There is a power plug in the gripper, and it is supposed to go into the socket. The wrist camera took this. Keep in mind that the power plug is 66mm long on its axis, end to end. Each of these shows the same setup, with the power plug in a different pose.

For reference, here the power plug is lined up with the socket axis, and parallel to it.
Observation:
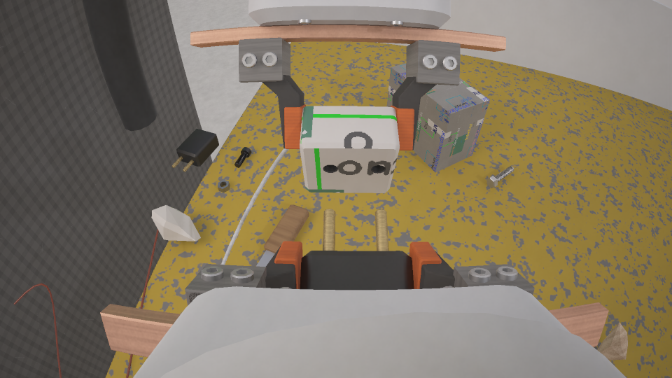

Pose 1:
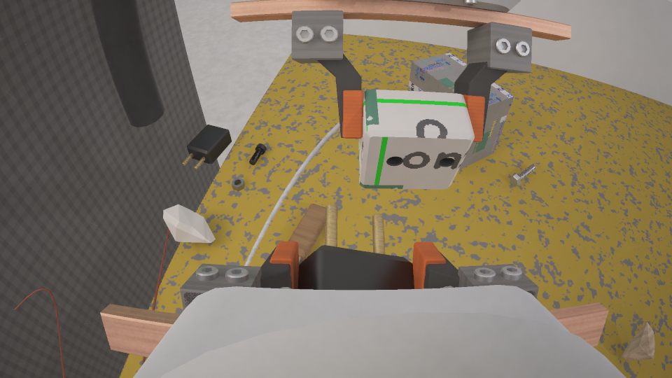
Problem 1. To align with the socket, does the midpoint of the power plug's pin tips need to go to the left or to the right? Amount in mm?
right, 25.1 mm
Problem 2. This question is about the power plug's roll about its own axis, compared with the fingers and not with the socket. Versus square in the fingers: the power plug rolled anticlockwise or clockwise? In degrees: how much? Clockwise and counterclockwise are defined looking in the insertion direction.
clockwise, 23°
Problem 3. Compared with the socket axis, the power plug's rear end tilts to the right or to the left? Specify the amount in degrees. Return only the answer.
0°
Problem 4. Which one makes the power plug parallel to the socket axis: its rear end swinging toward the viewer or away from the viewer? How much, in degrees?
0°
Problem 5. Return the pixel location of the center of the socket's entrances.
(421, 161)
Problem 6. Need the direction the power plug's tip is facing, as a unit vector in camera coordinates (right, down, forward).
[0.01, -0.87, 0.50]

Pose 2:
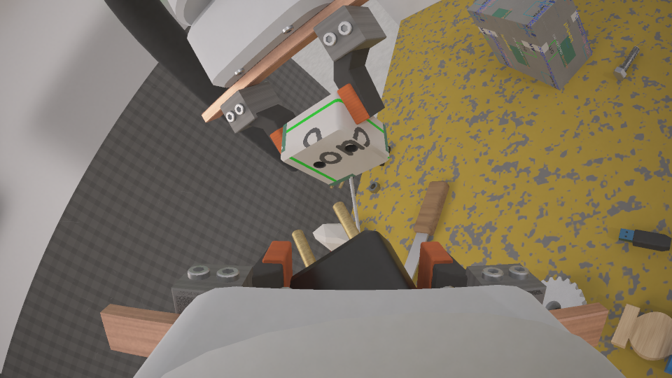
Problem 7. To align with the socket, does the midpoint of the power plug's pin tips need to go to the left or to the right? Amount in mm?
right, 7.5 mm
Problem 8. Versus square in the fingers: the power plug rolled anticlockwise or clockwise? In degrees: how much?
anticlockwise, 27°
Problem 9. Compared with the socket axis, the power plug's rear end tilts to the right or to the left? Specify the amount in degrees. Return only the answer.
right, 23°
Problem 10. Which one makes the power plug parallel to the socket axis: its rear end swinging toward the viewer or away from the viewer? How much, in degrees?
away, 9°
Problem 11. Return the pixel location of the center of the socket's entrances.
(334, 156)
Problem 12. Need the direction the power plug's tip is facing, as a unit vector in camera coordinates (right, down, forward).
[-0.40, -0.73, 0.55]

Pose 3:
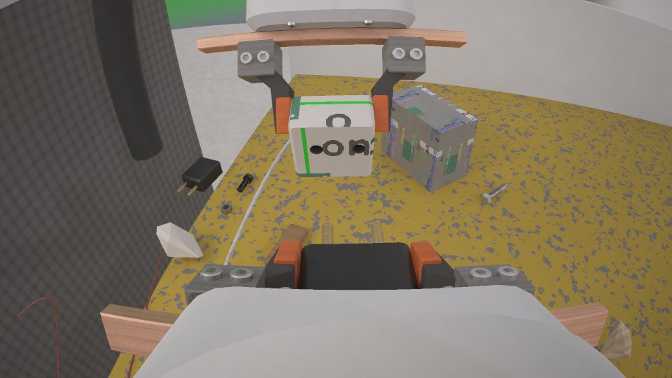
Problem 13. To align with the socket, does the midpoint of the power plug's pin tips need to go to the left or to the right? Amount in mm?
left, 5.5 mm
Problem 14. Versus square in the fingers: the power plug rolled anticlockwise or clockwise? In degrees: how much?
0°
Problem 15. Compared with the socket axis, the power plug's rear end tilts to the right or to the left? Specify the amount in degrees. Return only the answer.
right, 2°
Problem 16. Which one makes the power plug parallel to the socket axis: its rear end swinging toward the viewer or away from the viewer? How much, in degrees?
away, 17°
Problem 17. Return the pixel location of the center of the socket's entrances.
(337, 149)
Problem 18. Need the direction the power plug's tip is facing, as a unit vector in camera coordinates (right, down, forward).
[-0.02, -0.58, 0.81]

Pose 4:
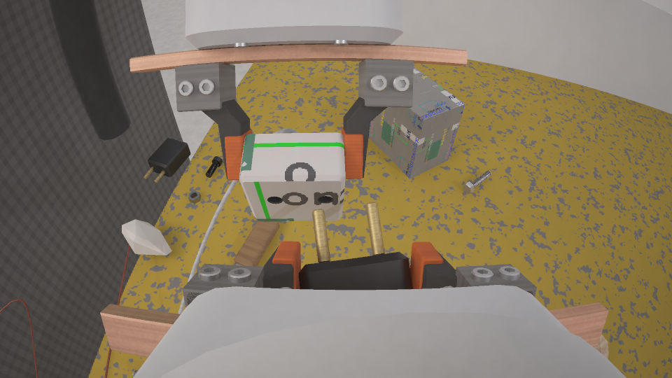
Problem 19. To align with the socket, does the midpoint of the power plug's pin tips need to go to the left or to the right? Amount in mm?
left, 16.1 mm
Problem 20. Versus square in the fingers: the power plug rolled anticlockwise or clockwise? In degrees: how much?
0°
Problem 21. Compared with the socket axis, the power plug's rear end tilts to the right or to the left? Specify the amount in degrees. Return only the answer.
right, 7°
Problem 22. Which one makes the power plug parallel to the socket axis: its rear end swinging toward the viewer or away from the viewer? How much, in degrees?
toward, 16°
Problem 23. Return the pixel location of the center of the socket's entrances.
(300, 200)
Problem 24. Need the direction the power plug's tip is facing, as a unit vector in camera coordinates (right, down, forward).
[-0.13, -0.97, 0.23]

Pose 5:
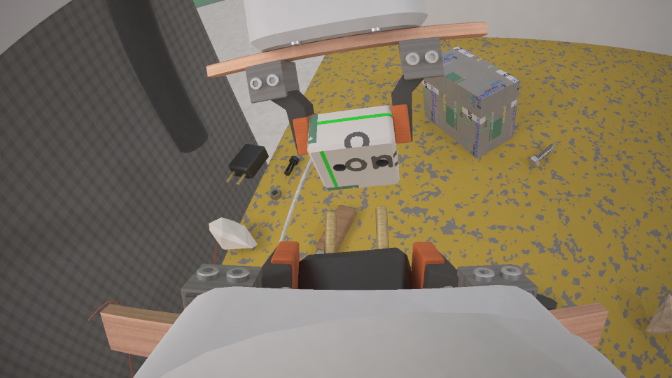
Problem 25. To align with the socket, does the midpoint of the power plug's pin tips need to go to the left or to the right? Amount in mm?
right, 2.4 mm
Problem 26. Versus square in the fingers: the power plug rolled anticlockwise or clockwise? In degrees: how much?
anticlockwise, 16°
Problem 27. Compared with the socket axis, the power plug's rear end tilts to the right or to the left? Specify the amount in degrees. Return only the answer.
0°
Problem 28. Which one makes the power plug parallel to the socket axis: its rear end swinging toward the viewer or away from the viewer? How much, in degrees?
toward, 1°
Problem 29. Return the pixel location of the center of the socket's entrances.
(360, 165)
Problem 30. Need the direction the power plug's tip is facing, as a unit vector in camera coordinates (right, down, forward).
[0.01, -0.87, 0.49]

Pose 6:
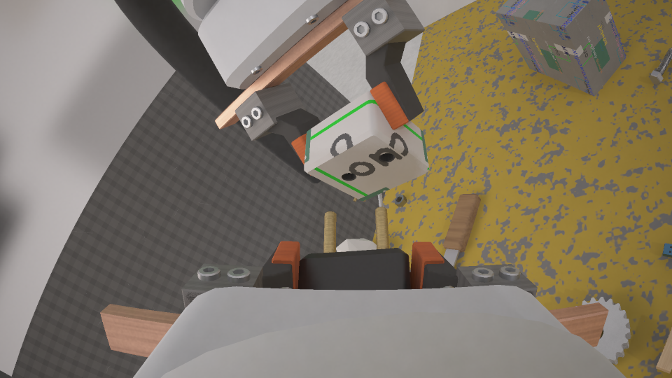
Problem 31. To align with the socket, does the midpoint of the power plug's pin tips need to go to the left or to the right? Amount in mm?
right, 4.8 mm
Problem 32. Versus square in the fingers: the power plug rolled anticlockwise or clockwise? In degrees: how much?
anticlockwise, 12°
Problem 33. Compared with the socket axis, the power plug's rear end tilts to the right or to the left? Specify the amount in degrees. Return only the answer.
0°
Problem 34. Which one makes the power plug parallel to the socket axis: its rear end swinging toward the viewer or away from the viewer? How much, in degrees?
0°
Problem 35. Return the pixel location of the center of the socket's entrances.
(367, 167)
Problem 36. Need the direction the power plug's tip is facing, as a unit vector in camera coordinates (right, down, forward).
[0.01, -0.87, 0.50]

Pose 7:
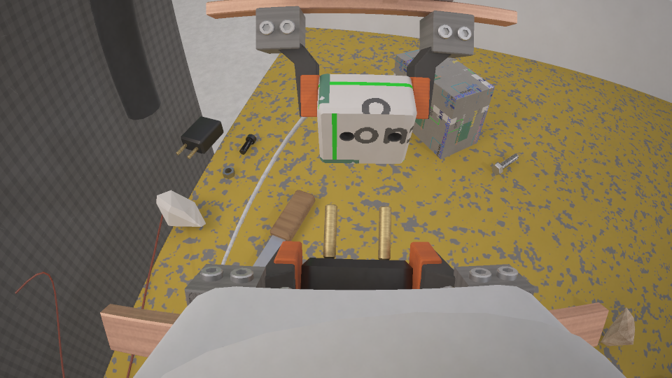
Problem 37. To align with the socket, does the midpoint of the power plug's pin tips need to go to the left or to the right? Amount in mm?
right, 5.6 mm
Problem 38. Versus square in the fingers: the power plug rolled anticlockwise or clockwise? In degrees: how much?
0°
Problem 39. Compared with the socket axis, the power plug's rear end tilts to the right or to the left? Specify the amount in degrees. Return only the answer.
left, 3°
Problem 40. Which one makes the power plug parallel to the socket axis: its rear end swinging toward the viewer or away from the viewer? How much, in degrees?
toward, 18°
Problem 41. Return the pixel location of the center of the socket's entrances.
(371, 136)
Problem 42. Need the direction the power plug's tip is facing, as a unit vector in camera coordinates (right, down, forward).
[0.04, -0.98, 0.19]
